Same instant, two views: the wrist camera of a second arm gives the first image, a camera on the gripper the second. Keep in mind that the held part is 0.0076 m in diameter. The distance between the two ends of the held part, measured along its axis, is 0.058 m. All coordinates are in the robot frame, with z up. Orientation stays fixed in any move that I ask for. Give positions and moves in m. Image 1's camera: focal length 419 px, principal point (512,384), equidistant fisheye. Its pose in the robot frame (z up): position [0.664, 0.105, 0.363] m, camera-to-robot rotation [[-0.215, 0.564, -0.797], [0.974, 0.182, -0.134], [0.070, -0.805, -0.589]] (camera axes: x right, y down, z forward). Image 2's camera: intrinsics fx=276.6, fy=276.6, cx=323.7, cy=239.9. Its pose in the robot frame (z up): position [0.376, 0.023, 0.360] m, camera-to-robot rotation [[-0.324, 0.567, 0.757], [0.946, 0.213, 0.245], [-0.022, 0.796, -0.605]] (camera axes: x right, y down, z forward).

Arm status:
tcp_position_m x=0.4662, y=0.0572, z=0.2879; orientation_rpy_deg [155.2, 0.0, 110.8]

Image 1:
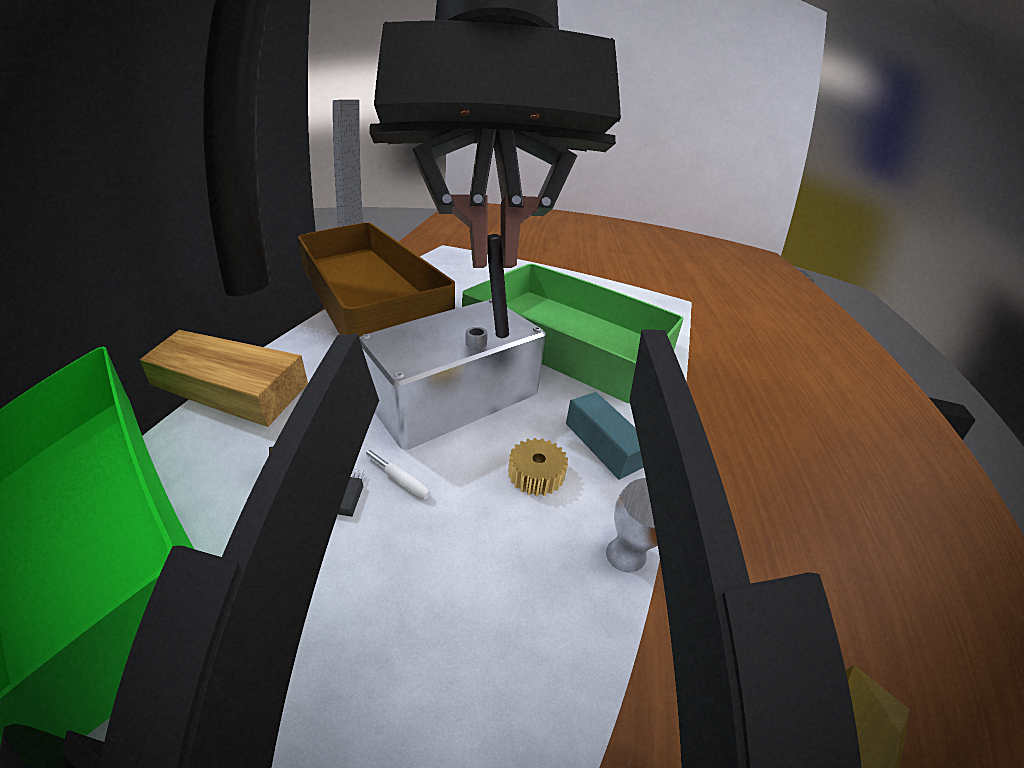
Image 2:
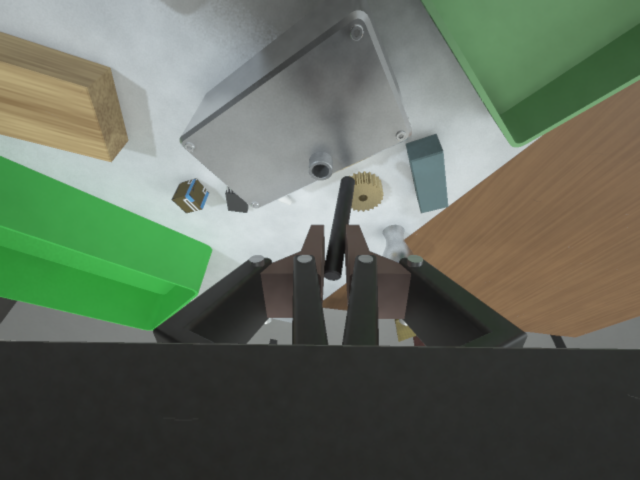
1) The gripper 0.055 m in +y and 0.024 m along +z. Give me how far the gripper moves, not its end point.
x=0.0000, y=0.0550, z=0.0240
